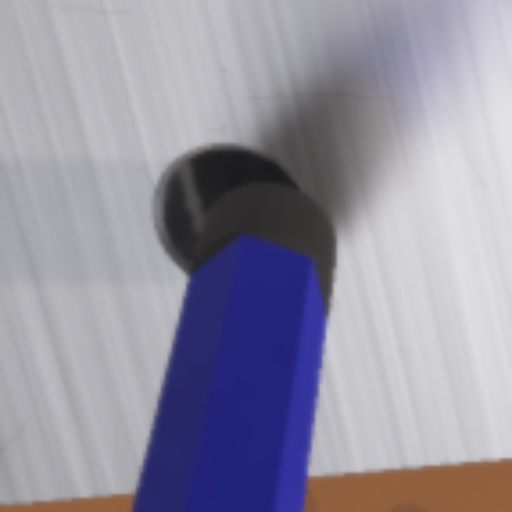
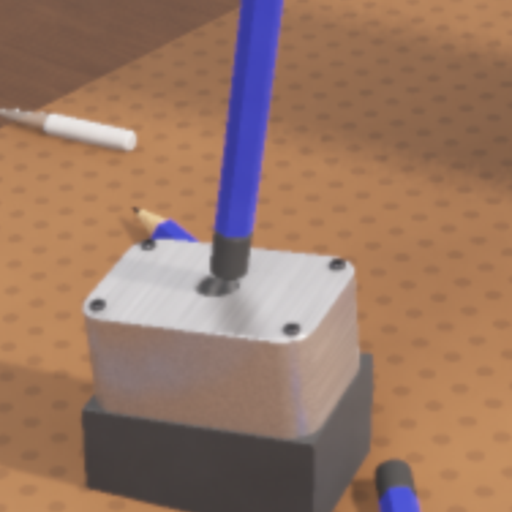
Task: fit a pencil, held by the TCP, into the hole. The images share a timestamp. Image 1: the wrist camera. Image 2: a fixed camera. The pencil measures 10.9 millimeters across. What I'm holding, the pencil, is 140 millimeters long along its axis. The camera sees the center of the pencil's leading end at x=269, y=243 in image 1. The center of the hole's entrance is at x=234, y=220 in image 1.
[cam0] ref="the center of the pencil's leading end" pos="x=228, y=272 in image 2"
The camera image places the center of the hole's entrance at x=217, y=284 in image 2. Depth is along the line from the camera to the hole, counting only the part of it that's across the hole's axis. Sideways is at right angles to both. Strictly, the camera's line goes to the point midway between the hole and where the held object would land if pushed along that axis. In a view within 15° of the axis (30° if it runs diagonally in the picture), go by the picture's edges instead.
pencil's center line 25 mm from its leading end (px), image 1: x=249, y=350
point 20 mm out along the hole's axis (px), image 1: x=173, y=322
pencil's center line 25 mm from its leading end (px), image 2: x=238, y=193
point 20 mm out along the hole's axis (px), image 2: x=211, y=222
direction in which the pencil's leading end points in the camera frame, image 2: [-0.01, 0.80, 0.60]
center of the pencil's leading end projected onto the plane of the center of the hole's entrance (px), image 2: x=229, y=287
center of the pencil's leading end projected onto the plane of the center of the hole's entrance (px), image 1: x=281, y=220
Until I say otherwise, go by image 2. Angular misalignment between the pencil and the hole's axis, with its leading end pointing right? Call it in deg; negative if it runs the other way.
-11
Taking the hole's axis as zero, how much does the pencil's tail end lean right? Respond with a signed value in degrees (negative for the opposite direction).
11
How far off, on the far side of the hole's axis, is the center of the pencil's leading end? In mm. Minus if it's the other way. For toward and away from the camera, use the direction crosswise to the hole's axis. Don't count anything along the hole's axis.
-2.0
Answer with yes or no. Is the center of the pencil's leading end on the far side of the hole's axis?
no
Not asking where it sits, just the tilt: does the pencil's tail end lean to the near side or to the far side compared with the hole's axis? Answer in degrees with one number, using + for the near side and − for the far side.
1
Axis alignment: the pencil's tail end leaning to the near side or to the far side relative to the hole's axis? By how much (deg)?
near side, 1°
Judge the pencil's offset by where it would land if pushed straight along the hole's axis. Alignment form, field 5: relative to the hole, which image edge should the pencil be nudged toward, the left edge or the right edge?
Left edge
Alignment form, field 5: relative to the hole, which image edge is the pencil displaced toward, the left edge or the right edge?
Right edge
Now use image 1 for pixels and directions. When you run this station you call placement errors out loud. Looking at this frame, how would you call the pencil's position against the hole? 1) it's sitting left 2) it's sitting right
2
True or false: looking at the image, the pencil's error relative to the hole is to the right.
True
